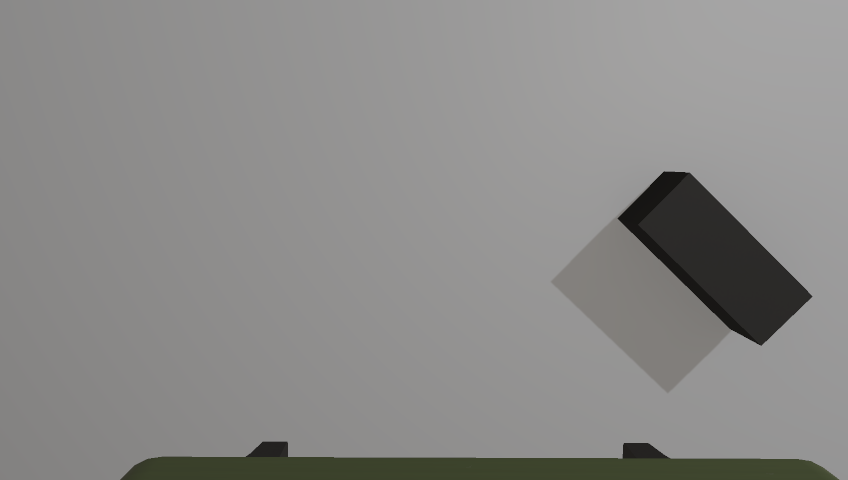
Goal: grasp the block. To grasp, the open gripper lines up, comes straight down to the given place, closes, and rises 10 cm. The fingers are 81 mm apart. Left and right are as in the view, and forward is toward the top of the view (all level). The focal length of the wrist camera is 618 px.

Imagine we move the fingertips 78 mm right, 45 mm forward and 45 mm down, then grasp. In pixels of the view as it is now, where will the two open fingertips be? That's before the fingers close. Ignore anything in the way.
[571, 241] and [834, 243]

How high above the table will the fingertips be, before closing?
10 mm

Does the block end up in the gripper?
Yes
